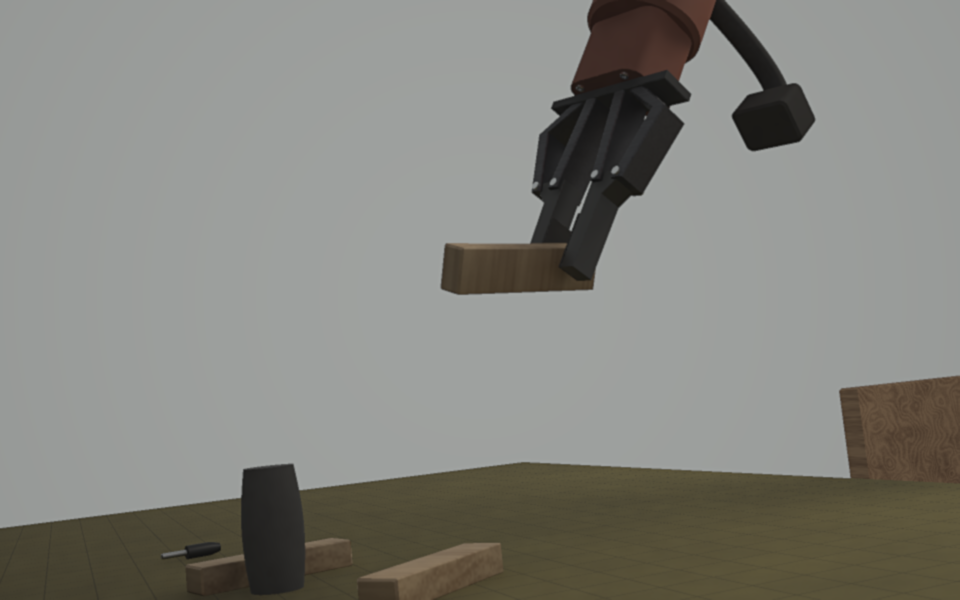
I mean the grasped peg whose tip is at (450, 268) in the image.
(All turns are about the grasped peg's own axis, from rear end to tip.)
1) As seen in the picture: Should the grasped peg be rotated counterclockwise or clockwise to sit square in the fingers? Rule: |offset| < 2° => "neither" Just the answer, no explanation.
counterclockwise
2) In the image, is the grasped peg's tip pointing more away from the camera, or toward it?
toward
